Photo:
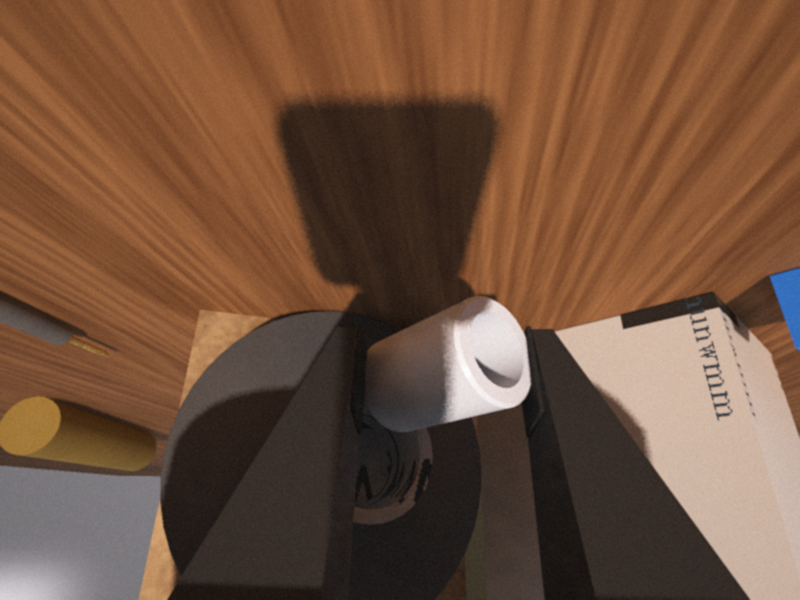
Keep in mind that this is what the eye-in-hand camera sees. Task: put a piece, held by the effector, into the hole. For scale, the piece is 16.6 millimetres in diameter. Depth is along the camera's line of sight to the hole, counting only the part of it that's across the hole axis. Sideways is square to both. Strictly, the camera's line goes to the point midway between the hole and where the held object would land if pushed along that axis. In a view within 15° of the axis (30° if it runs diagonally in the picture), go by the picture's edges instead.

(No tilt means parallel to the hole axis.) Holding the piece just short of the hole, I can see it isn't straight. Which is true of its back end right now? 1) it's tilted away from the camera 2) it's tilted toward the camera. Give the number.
1
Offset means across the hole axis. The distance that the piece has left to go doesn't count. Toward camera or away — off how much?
7.3 mm away from the camera.
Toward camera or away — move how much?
7.3 mm toward the camera.
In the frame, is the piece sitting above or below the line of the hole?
Above
